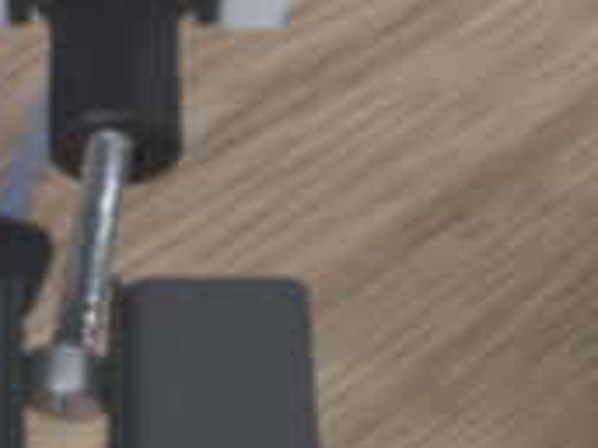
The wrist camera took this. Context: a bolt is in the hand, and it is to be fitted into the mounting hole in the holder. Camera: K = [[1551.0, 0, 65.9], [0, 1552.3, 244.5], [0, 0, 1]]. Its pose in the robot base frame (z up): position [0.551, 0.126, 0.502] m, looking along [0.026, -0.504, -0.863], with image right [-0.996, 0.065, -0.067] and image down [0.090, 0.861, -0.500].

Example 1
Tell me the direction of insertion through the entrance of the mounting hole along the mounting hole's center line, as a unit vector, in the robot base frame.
[-0.07, -1.00, 0.01]
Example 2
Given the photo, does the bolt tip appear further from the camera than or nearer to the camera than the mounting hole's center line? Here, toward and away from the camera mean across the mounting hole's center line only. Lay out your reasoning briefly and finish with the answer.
Tip at [110, 142], mounting hole at [115, 155]
Gap along the axis ≈ 2.3 mm
Pushed straight in, it lands at [110, 113]
Its miss has a component of 41.3 px nearer to the camera
Scale that way ≈ 7.8 px/mm
Offset = 41.3 / 7.8 = 5.3 mm
Answer: Nearer
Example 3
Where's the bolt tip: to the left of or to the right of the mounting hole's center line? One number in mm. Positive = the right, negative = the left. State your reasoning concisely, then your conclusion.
Tip at [110, 142], mounting hole at [115, 155]
Gap along the axis ≈ 2.3 mm
Pushed straight in, it lands at [110, 113]
Its miss has a component of 4.4 px to the left
Scale that way ≈ 14.13 px/mm
Offset = 4.4 / 14.13 = 0.3 mm
Answer: -0.3
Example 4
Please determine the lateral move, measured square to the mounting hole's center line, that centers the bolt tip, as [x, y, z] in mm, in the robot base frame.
[-0.1, -0.1, -5.3]
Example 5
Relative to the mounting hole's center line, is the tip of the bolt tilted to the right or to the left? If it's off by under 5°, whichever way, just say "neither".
Right
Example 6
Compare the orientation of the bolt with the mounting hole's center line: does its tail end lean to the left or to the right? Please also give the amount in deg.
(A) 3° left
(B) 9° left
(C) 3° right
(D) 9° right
B
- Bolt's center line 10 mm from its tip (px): [87, 269]
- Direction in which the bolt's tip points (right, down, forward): [0.17, -0.87, 0.47]
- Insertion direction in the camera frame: [0.01, -0.87, 0.49]
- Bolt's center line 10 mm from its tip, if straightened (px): [111, 270]
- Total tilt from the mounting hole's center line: 9°
